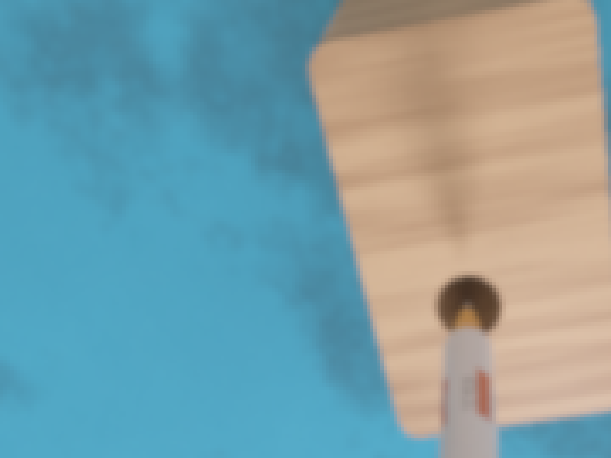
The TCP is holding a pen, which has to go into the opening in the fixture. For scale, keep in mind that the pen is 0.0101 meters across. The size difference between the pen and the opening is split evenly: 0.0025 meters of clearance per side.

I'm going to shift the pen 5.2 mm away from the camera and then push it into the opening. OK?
Yes. It's already straight, so go ahead.
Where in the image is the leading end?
x=467, y=303
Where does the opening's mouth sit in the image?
x=468, y=307
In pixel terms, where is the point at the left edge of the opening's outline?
x=435, y=305
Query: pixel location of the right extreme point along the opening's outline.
x=501, y=309
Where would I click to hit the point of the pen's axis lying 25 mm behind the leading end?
x=468, y=358
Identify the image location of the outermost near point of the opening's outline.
x=470, y=274
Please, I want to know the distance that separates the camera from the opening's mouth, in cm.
23.9 cm
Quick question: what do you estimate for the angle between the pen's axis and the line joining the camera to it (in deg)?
25°
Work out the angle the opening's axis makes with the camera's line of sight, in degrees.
24°
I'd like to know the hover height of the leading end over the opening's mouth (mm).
9.7 mm
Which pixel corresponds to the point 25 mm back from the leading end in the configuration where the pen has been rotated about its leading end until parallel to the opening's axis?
x=465, y=356
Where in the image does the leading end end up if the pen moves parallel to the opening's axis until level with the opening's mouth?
x=468, y=285
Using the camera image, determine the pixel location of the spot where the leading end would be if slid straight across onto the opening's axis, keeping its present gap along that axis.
x=468, y=326
